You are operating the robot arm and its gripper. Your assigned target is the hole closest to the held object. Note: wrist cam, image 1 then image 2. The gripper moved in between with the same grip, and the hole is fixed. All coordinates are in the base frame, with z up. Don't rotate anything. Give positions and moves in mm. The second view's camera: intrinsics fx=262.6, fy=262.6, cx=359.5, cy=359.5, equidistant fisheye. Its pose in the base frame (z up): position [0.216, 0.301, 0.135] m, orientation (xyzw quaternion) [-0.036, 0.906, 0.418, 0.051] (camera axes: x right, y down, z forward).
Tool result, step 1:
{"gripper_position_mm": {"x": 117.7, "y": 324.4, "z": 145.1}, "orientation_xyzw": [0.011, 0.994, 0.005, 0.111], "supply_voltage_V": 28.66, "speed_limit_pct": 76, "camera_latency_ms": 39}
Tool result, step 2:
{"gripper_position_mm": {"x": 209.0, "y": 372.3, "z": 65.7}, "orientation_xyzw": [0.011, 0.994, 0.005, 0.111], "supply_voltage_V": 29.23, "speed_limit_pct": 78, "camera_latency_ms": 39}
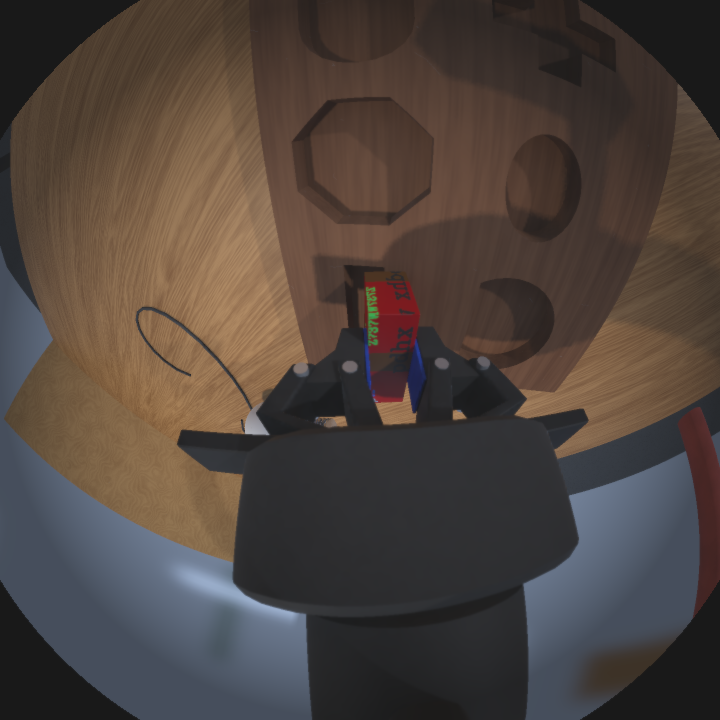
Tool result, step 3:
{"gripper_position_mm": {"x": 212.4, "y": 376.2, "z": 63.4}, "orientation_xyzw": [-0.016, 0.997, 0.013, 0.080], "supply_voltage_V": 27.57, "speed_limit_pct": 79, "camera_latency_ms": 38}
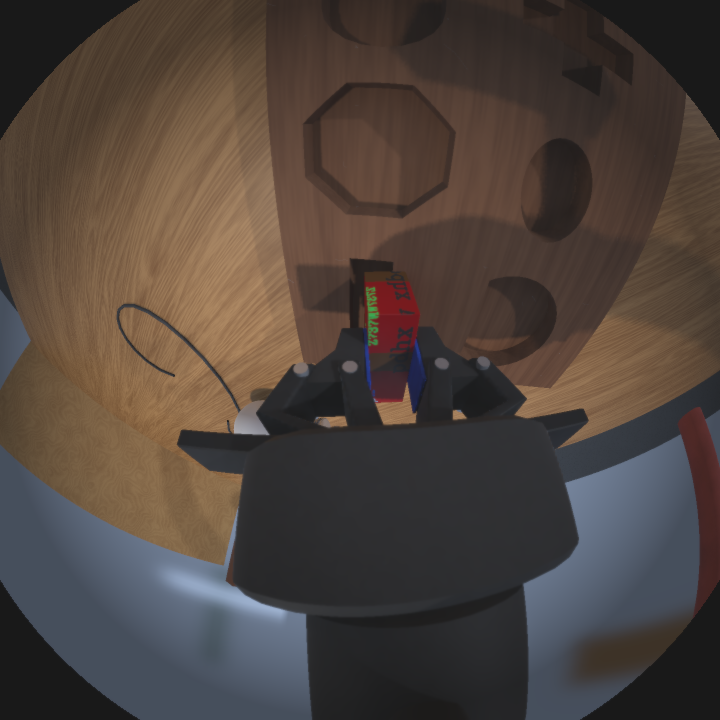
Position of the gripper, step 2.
{"x": 209.0, "y": 372.3, "z": 65.7}

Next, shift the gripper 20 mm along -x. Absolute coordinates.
{"x": 192.4, "y": 376.2, "z": 63.4}
